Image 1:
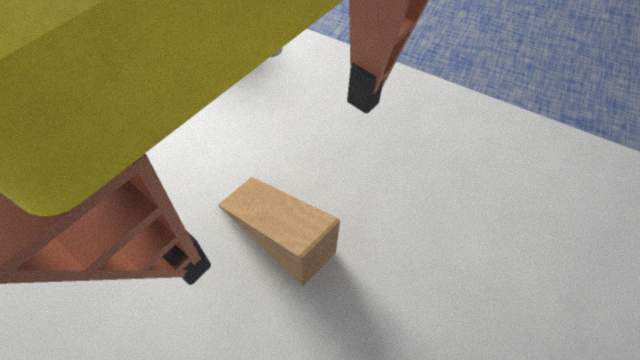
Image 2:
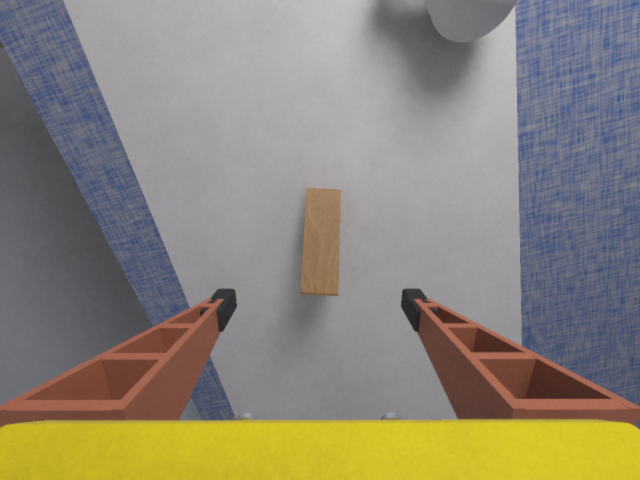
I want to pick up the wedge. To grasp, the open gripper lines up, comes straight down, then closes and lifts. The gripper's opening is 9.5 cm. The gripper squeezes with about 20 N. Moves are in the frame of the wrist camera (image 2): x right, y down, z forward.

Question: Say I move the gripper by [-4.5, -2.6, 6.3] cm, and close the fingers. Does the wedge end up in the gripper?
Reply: No.

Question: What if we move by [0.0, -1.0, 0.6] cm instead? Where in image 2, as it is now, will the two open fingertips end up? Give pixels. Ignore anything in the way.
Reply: [239, 280] and [398, 280]

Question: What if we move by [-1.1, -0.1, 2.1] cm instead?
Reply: [229, 289] and [374, 289]
